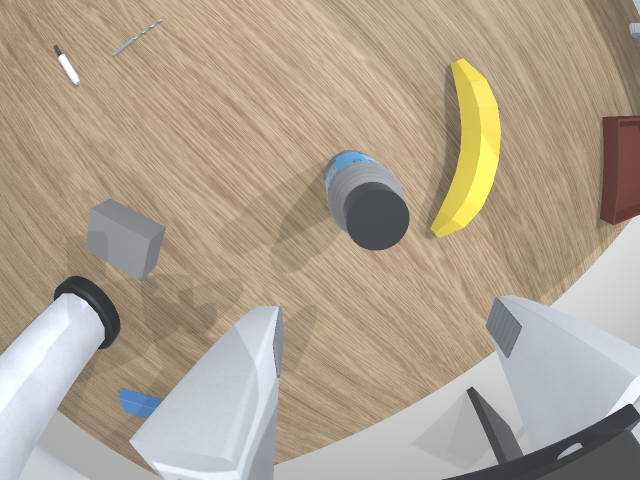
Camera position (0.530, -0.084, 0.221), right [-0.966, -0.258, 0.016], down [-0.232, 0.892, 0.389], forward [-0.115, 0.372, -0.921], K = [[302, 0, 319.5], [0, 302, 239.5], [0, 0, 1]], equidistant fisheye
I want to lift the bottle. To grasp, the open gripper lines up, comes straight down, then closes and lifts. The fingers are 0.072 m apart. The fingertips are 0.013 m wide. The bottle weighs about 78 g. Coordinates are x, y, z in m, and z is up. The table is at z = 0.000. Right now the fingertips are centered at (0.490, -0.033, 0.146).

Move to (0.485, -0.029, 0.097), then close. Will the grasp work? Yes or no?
No
